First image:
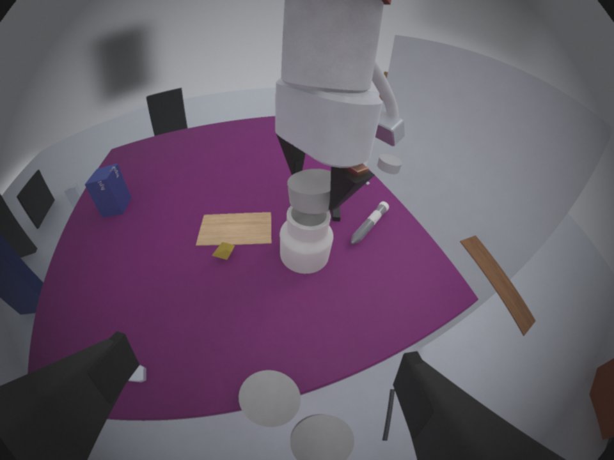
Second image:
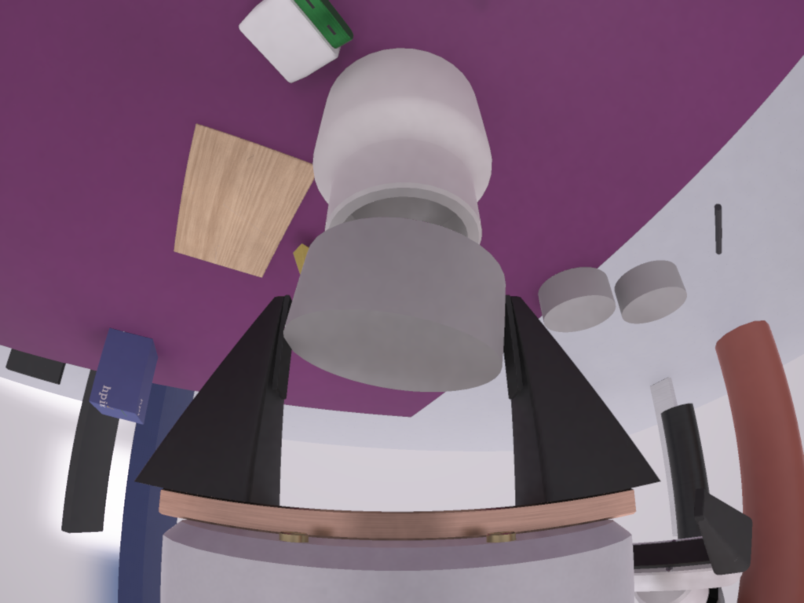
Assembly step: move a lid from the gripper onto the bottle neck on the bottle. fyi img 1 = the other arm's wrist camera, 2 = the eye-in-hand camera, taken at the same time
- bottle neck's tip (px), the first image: (308, 213)
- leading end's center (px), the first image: (314, 198)
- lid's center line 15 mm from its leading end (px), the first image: (314, 186)
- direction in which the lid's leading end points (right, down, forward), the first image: [0.06, 0.76, 0.65]
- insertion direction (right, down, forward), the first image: [-0.07, 0.69, 0.72]
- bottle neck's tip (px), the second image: (403, 242)
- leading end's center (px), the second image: (404, 281)
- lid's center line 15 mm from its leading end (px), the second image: (395, 333)
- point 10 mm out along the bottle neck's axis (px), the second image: (403, 270)
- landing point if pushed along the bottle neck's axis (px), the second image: (403, 229)
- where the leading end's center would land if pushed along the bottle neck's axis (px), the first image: (313, 211)

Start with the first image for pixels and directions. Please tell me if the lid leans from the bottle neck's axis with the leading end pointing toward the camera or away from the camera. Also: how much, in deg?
4° toward

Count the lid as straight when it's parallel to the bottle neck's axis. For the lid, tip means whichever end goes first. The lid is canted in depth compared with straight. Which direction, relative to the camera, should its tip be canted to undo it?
Away from the camera

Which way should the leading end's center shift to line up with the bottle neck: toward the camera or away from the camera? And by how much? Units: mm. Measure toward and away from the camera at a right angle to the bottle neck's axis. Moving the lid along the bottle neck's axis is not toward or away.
4 mm toward

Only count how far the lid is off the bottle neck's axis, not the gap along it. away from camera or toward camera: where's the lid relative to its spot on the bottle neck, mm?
away from camera, 4 mm

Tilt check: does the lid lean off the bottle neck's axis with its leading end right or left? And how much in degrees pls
8° right

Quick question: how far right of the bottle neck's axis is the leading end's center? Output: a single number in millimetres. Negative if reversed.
4

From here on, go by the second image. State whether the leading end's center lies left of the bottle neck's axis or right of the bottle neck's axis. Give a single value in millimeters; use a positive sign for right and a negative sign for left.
0
